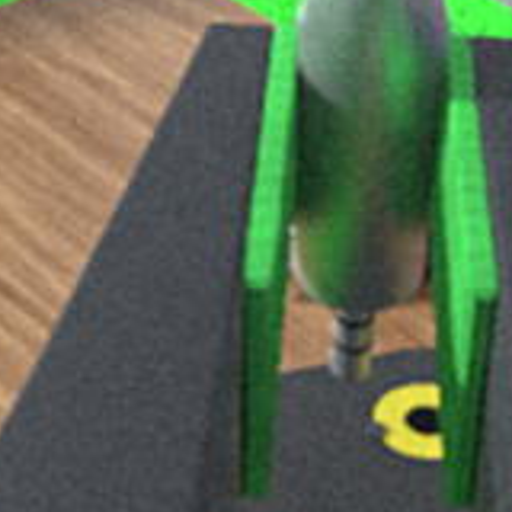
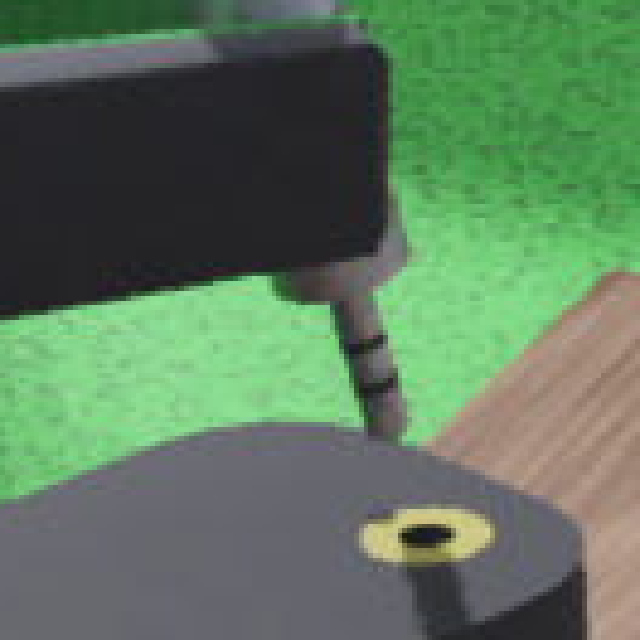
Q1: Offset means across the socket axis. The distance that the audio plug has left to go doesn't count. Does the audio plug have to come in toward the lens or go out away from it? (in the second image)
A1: in

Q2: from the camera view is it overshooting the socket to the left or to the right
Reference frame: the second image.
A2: to the left

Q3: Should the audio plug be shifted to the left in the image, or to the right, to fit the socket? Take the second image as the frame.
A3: It should be shifted to the right.

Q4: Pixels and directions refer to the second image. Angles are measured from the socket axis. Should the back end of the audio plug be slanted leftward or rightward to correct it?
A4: It should be slanted rightward.

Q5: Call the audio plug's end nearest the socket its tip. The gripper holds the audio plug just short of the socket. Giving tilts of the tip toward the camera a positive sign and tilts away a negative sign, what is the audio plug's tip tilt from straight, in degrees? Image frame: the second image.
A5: -4°

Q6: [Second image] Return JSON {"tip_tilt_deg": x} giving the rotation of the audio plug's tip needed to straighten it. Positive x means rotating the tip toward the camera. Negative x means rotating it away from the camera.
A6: {"tip_tilt_deg": 4}
